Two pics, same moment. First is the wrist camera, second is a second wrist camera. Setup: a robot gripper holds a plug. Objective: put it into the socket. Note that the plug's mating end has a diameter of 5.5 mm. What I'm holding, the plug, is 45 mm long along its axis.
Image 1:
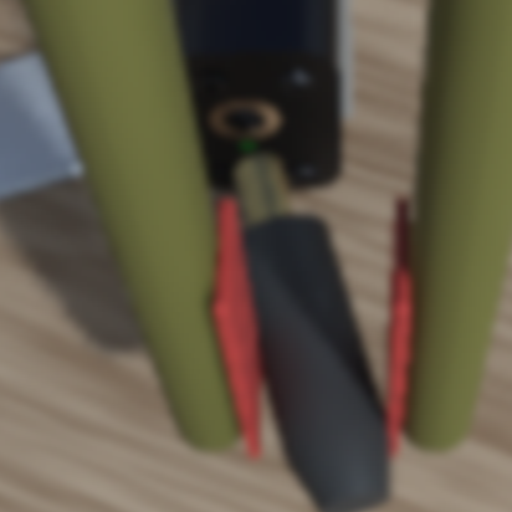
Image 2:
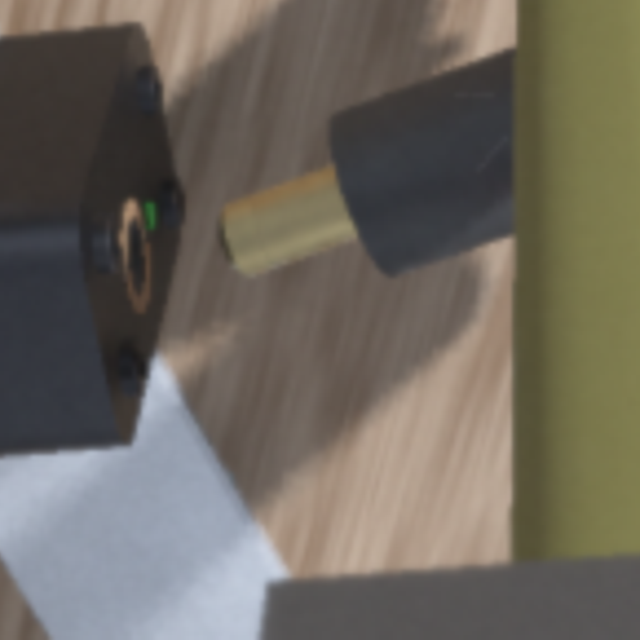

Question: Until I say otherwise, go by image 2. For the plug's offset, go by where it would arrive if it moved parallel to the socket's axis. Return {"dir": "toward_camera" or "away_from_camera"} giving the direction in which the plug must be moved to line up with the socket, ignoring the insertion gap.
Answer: {"dir": "away_from_camera"}

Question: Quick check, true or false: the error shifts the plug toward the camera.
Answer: True

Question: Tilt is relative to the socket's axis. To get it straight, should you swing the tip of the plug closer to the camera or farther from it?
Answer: closer

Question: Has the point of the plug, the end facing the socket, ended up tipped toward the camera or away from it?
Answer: Away from it

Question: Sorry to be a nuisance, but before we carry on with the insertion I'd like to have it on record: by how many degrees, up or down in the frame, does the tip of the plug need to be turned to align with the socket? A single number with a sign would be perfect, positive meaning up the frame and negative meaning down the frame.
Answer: +14°

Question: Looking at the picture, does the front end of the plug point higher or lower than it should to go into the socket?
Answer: lower

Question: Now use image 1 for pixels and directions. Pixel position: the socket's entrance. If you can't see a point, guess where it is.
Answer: [244, 119]

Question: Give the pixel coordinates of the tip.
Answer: [255, 162]

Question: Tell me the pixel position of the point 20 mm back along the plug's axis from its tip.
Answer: [297, 306]

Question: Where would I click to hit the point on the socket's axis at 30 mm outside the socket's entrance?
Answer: [235, 338]

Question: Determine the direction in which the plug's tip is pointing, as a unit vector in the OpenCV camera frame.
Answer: [-0.27, -0.93, 0.26]

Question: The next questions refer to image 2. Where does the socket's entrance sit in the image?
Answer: [135, 256]

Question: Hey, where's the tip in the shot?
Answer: [229, 243]

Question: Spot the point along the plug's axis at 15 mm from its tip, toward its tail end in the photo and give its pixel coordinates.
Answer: [415, 175]

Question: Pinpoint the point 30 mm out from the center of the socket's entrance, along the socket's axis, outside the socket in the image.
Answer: [534, 219]

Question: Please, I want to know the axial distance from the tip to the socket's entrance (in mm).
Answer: 7.7

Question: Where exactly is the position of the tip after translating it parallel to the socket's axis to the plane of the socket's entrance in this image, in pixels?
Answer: [126, 253]

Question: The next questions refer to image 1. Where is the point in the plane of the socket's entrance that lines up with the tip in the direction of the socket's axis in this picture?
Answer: [257, 109]

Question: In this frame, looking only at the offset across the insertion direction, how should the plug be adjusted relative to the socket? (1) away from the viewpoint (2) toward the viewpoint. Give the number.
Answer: 1

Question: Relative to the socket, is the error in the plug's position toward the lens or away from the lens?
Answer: Toward the lens
